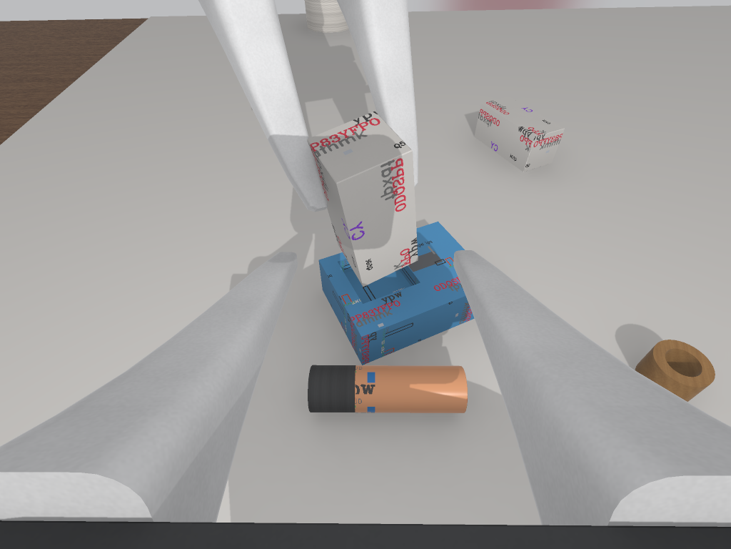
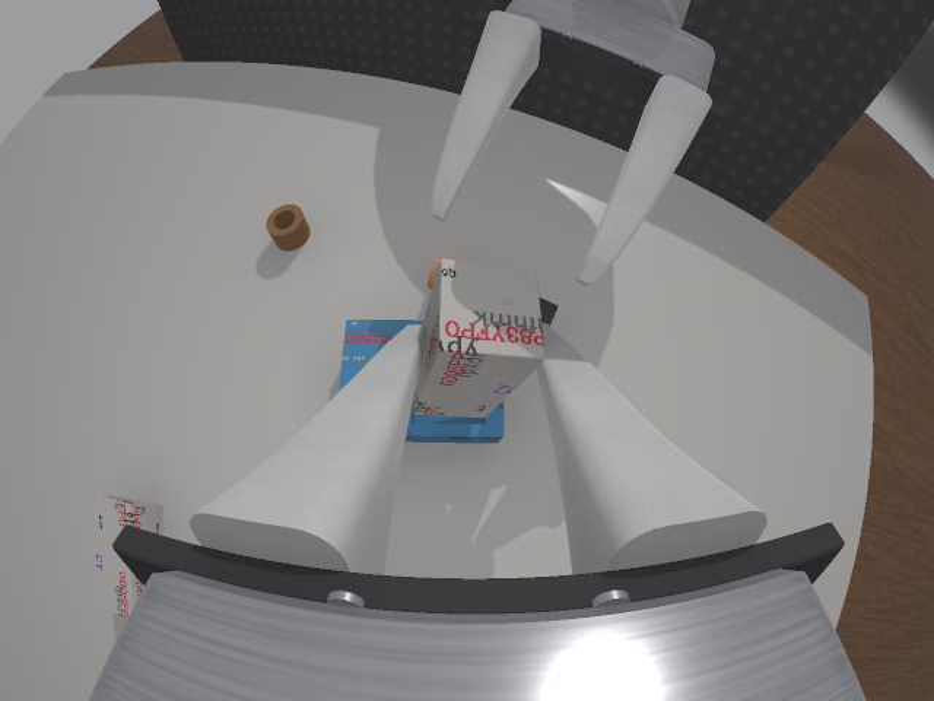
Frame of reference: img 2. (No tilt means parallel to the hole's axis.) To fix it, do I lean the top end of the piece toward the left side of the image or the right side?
Left side

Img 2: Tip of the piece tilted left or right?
Left

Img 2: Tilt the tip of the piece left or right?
Right

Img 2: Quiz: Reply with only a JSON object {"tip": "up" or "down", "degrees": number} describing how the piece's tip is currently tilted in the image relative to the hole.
{"tip": "down", "degrees": 4.2}

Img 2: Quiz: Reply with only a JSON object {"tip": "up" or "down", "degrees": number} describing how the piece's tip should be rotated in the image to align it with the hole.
{"tip": "up", "degrees": 4.2}
